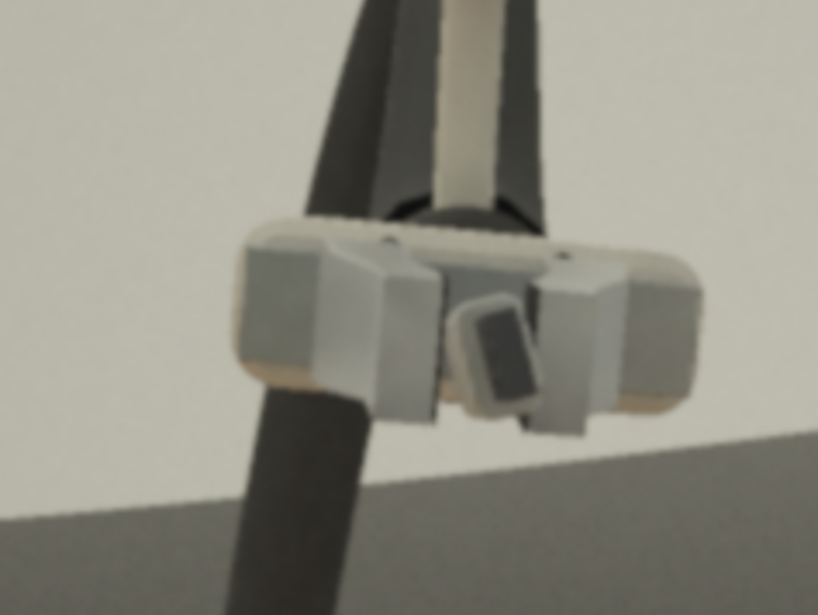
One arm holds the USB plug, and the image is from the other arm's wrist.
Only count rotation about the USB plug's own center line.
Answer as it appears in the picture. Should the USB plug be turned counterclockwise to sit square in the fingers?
no
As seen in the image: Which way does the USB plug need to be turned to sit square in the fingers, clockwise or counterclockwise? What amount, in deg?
clockwise, 19 degrees
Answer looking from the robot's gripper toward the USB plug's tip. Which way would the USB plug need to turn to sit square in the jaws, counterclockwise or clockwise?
counterclockwise
